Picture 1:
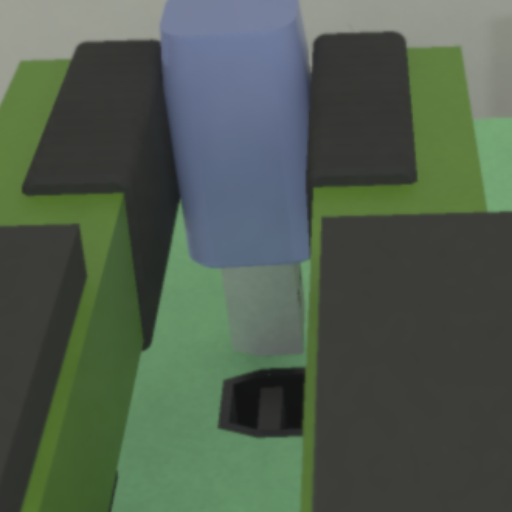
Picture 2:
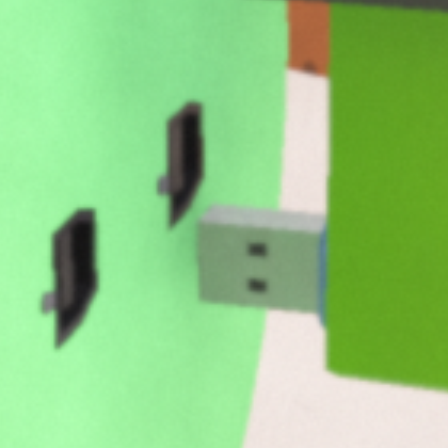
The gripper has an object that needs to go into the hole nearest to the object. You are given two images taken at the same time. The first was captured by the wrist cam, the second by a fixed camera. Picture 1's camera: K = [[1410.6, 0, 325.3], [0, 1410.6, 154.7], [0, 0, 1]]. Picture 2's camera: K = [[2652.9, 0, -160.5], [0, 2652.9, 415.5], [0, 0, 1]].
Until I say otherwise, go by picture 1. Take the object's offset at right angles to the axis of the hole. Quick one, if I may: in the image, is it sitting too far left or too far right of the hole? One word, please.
right

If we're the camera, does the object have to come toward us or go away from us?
toward us

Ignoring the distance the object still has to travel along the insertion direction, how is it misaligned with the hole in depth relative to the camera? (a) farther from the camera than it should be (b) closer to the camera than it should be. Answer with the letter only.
a

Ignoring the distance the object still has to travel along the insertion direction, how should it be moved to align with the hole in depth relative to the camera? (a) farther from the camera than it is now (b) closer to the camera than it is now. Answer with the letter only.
b
